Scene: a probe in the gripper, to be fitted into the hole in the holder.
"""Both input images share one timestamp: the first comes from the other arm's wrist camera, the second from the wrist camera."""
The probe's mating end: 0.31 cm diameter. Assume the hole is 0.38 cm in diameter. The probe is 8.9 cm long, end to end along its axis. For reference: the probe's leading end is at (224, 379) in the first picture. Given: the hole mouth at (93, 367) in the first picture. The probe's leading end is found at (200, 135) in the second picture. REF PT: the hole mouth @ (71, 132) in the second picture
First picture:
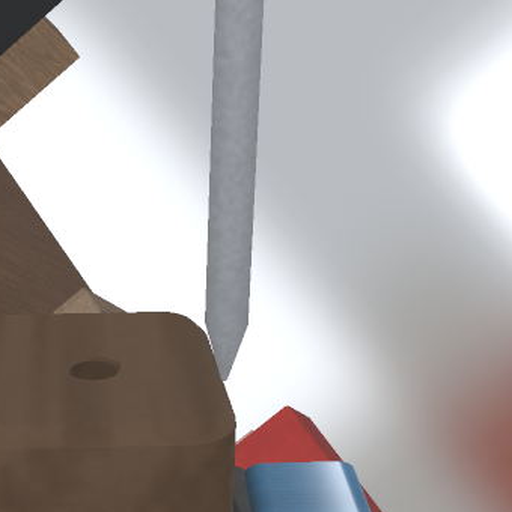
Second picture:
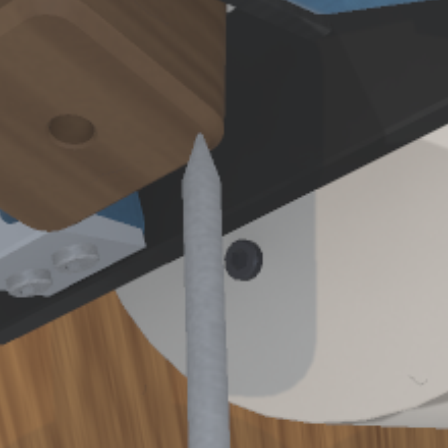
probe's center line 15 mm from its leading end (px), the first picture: (231, 188)
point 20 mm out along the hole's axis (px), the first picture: (91, 120)
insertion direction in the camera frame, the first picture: [0.01, 0.96, 0.28]
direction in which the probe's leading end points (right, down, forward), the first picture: [0.01, 0.94, 0.35]
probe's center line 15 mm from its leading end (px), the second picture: (204, 289)
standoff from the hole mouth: 1.6 mm
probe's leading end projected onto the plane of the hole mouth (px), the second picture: (200, 120)
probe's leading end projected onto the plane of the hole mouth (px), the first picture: (223, 398)

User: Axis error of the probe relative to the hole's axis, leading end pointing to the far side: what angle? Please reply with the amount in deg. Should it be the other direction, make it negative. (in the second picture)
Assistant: -3

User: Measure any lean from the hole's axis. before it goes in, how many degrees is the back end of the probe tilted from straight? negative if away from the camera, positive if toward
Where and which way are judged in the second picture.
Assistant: -3°

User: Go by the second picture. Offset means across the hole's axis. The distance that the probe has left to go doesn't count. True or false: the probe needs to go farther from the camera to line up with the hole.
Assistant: True

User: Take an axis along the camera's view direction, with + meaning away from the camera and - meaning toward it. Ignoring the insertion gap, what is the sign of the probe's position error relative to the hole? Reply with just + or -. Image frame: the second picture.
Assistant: -

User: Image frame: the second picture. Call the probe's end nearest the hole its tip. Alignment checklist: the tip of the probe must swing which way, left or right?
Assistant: right

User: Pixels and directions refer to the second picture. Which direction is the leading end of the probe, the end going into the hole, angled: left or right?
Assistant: left
